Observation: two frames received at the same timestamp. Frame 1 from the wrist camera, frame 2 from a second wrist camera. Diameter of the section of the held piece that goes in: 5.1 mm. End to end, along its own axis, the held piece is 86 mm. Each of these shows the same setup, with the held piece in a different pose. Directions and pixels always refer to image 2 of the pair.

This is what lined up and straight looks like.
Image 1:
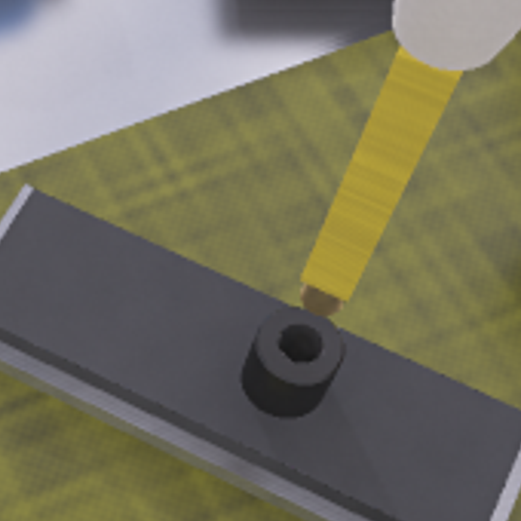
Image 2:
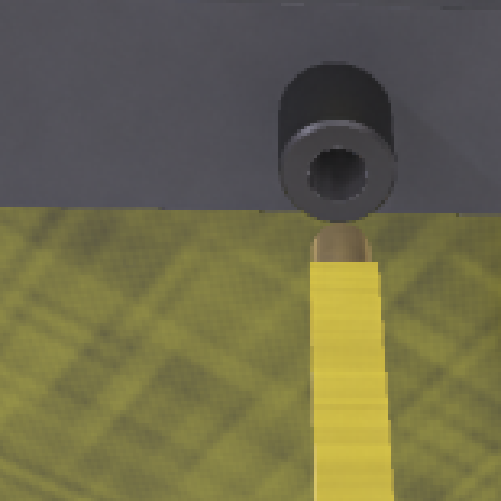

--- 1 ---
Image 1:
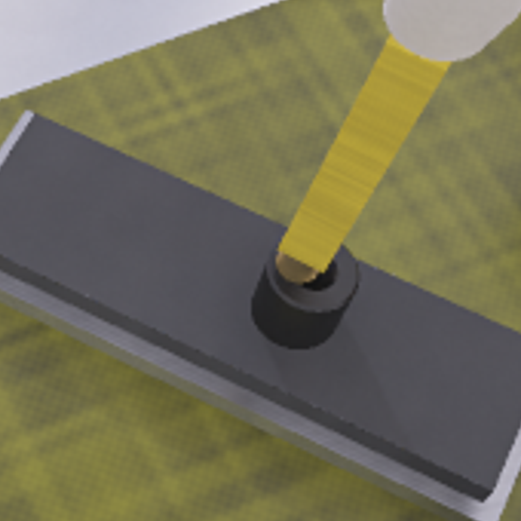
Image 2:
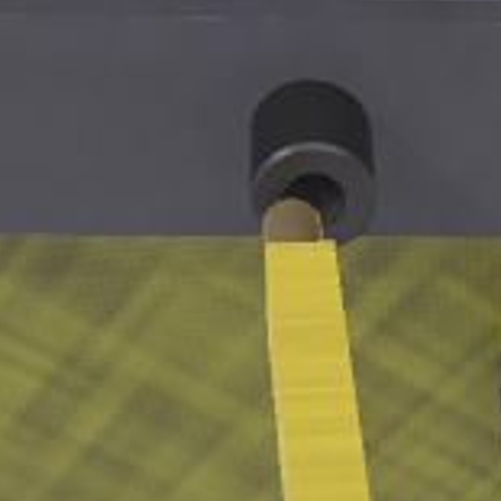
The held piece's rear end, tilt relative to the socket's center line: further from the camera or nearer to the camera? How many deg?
2 degrees further
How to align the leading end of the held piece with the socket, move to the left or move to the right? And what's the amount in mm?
2 mm right
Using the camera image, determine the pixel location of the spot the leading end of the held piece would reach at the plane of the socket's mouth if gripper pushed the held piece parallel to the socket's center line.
(291, 213)

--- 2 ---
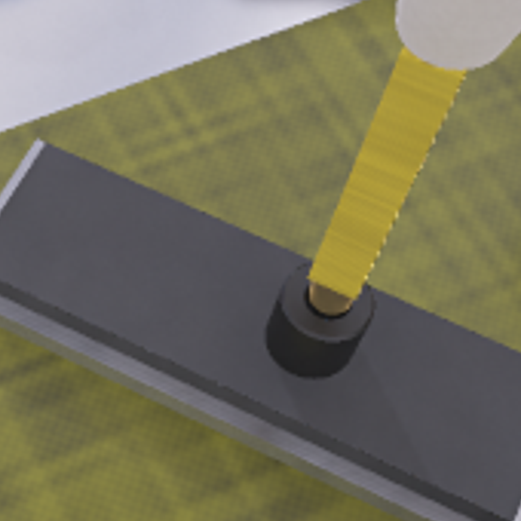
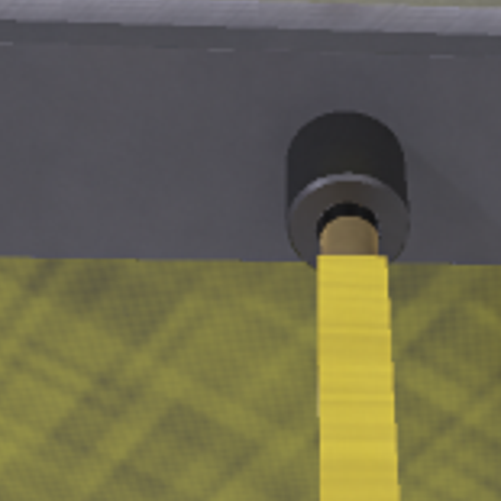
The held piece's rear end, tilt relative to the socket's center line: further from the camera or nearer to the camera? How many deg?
0 degrees
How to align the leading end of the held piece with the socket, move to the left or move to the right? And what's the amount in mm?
0 mm
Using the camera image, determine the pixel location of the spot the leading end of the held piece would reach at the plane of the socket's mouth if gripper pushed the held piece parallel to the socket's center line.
(349, 232)
